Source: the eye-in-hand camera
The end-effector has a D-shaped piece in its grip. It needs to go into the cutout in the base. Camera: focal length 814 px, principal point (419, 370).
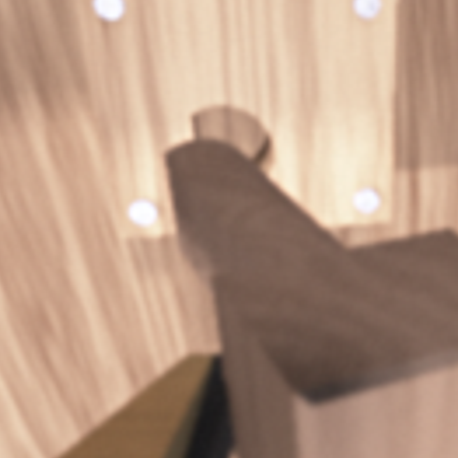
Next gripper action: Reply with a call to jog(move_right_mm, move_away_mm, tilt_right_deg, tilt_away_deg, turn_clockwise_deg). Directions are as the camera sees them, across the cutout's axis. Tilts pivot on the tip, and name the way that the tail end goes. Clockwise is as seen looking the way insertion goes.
jog(3.9, 4.3, -16, 3, 1)
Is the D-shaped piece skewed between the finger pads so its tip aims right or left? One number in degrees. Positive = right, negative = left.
-27
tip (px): (203, 195)
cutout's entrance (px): (224, 154)
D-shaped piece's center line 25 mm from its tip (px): (254, 255)
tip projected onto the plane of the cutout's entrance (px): (202, 132)
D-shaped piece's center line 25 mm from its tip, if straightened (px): (204, 267)
